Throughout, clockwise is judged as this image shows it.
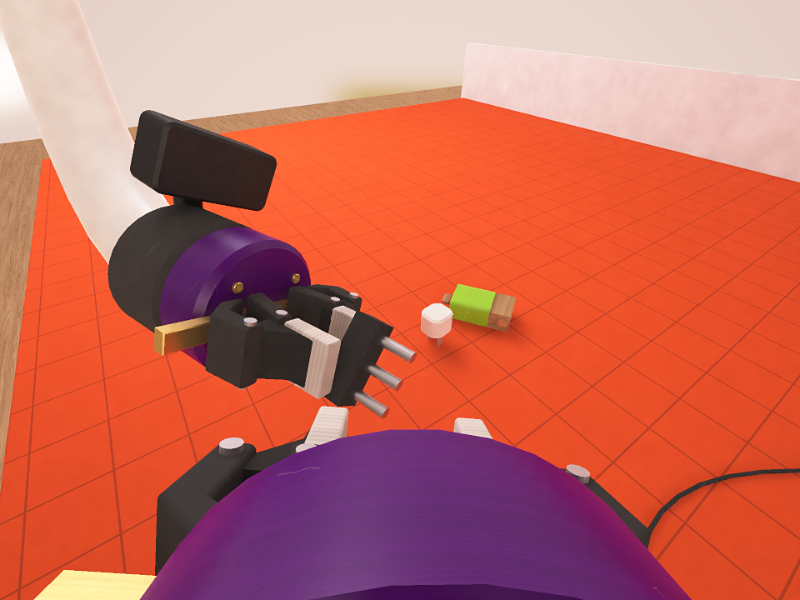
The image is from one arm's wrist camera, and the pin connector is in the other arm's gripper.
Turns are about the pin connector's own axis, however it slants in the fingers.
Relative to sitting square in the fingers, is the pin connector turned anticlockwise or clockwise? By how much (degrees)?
Clockwise, 22 deg
